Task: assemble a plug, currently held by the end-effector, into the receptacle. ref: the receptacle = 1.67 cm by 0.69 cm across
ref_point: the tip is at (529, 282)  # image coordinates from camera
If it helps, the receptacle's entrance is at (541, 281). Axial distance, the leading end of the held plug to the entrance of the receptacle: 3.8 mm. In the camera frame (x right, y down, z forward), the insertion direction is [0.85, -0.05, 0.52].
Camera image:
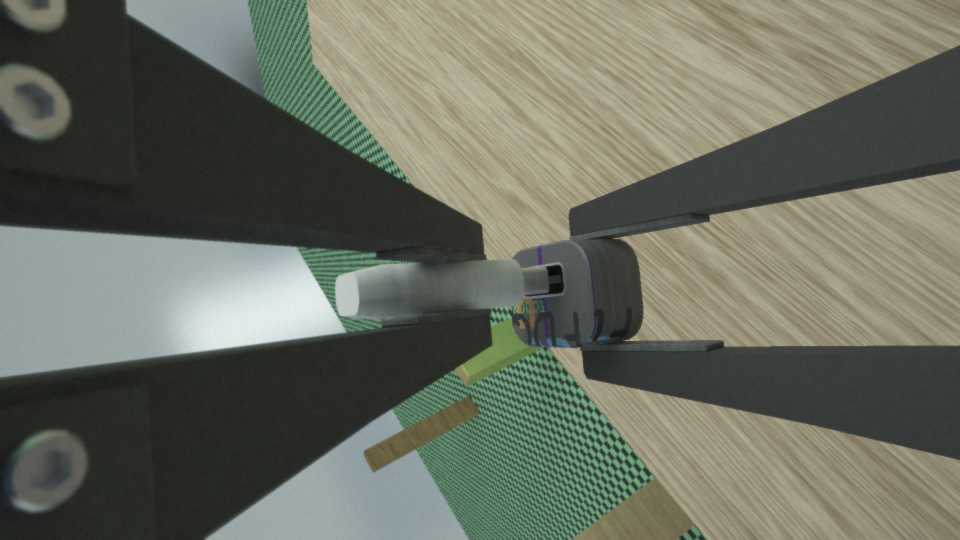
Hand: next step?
It's lined up and straight, so slide it straight in.
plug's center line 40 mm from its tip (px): (372, 292)
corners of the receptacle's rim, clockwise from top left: (521, 270), (562, 263), (564, 293), (523, 297)
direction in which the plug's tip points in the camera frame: [0.85, -0.05, 0.52]
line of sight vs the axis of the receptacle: 52.5°
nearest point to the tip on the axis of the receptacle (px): (529, 282)
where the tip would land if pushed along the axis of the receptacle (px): (541, 281)
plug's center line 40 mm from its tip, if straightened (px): (372, 292)
